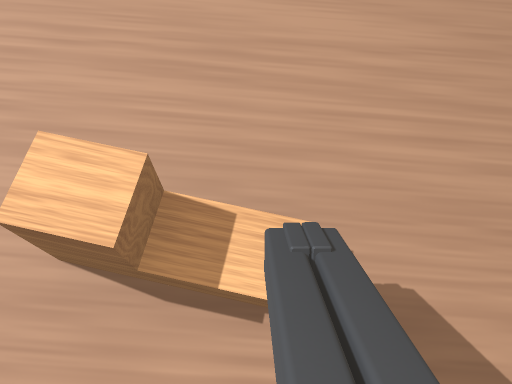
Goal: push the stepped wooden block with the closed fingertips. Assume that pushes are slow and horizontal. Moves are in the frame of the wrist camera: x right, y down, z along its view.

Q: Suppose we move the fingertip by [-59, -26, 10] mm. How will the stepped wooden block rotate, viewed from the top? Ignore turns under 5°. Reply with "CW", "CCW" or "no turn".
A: CCW
